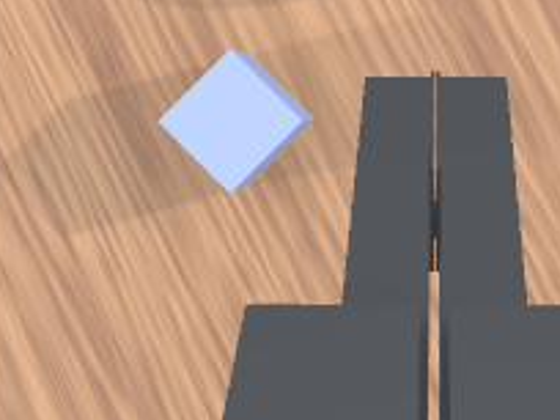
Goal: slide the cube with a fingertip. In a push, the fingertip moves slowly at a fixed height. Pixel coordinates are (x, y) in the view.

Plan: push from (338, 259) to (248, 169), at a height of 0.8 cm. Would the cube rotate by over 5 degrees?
Yes.
